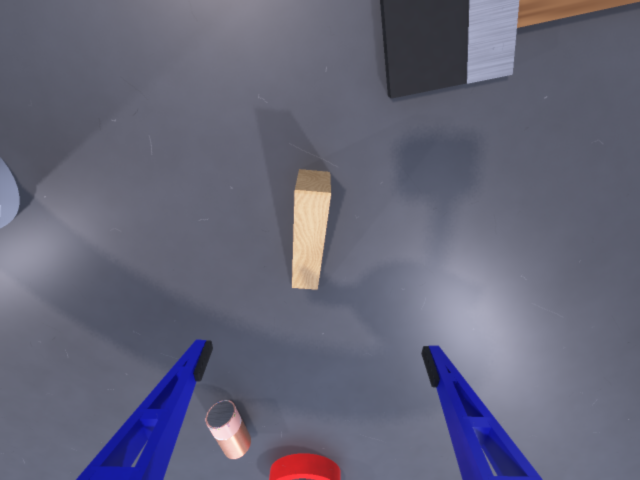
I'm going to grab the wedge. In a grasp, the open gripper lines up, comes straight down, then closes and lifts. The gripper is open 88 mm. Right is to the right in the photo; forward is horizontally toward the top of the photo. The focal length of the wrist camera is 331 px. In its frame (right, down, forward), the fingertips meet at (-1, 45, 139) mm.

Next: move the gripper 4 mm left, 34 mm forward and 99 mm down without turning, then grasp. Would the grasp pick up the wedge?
No.

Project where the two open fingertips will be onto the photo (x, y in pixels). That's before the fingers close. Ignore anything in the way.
(244, 183) and (384, 186)

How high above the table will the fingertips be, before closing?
35 mm

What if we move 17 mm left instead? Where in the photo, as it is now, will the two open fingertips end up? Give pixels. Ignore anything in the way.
(171, 343) and (380, 348)

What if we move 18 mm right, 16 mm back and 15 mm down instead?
(263, 344) and (445, 349)

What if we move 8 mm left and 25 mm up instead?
(169, 398) and (416, 404)

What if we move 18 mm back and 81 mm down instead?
(253, 268) and (386, 271)

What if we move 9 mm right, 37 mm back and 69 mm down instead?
(265, 302) and (399, 305)

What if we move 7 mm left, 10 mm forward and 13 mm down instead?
(201, 303) and (401, 308)

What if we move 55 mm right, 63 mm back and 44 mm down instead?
(336, 360) and (475, 363)

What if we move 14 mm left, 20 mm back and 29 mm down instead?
(207, 328) and (374, 332)
